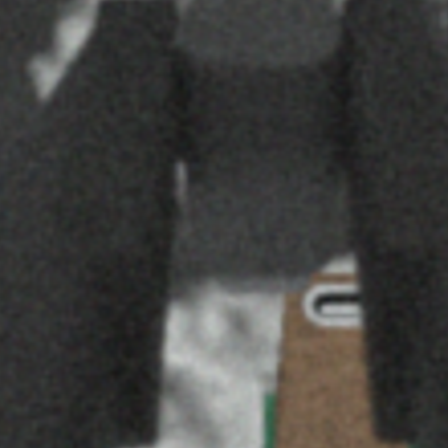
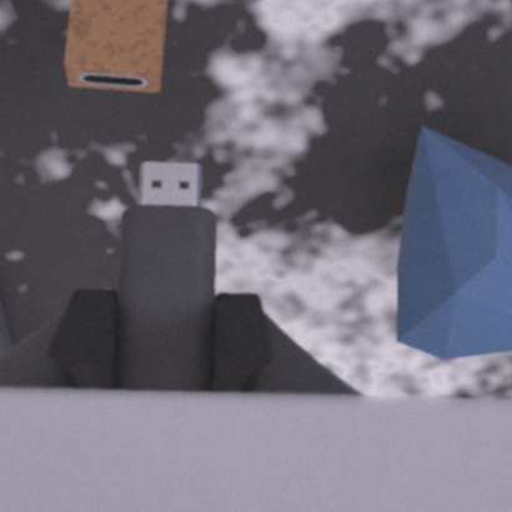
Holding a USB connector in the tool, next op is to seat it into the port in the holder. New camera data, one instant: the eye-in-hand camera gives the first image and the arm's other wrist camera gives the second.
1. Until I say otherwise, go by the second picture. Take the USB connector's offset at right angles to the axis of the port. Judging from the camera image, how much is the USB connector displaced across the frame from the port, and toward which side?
9.1 mm toward the right
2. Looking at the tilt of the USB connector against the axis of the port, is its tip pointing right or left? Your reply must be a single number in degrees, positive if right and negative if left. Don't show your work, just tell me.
-2
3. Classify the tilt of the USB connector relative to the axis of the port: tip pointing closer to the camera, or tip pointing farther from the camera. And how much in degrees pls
0 deg
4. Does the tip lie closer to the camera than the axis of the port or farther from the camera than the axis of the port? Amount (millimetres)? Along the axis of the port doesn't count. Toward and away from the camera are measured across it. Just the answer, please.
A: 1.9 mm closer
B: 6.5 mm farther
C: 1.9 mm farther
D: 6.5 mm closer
D
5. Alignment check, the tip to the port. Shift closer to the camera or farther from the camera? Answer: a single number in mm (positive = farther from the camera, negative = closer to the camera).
6.5
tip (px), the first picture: (263, 282)
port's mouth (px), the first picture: (356, 305)
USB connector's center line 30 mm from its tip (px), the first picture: (260, 64)
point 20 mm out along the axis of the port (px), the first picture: (373, 186)
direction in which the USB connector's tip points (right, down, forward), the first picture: [-0.02, 0.70, 0.71]
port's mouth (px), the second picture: (113, 80)
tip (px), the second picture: (171, 164)
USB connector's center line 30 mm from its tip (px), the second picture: (163, 386)
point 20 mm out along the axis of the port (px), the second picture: (100, 213)
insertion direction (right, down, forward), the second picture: [0.05, -0.94, 0.33]
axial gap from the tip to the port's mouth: 14.3 mm
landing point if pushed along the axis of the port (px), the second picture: (178, 67)
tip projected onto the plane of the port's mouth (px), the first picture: (258, 363)
